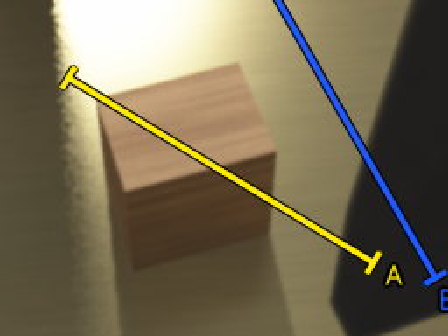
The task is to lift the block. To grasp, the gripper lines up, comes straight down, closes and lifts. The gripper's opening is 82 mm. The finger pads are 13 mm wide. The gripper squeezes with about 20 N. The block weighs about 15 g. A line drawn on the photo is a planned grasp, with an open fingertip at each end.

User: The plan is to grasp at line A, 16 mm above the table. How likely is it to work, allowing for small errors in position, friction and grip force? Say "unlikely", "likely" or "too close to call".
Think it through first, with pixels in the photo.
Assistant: Open fingertips: [68, 77] and [373, 262]
Way in: clear.
The fingers overlap it by 16 mm from their tips.
Width at the pads: 29 mm
Once gripped, the pads press on it about 5° from head-on.
Weight: about 15 g
Center of mass: [185, 167], 5 mm horizontally from the middle of where it's gripped
The pads can hold that.
Answer: likely
